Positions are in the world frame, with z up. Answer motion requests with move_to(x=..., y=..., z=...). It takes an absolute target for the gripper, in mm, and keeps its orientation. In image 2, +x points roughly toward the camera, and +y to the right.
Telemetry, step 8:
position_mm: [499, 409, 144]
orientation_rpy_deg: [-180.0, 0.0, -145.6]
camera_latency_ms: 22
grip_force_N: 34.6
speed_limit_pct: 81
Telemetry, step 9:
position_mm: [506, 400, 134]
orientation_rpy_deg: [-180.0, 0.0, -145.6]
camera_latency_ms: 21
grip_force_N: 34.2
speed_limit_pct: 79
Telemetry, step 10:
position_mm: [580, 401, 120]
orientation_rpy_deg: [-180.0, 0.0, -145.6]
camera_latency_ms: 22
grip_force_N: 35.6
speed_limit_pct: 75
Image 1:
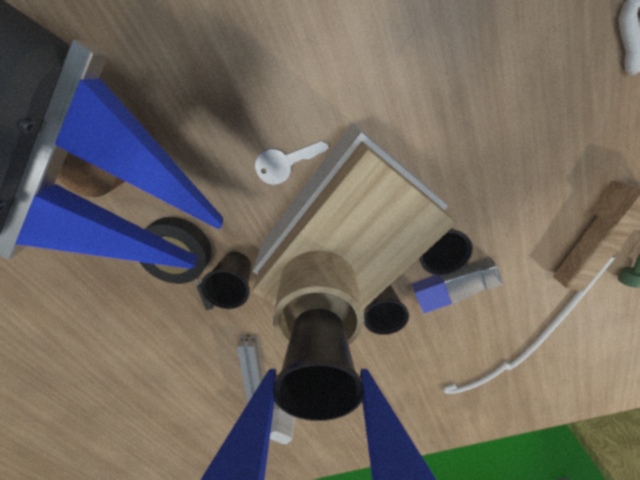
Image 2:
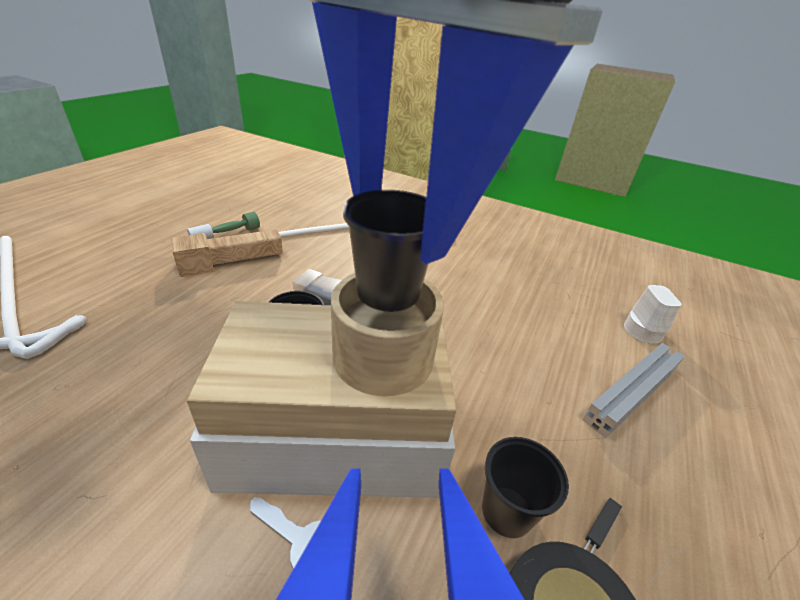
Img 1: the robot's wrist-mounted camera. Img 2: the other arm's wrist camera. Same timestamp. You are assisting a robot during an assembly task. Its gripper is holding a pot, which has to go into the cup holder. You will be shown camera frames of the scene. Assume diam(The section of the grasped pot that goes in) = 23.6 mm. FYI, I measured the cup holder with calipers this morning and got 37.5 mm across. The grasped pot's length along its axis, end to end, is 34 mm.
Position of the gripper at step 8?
[499, 409, 144]
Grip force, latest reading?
35.6 N
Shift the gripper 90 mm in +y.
move_to(x=580, y=491, z=120)
